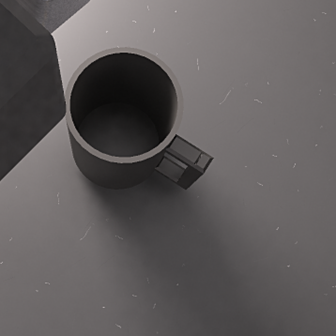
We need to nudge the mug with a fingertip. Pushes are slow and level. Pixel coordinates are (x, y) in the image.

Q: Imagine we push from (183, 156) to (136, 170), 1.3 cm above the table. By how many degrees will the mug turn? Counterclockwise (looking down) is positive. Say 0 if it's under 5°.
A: -33
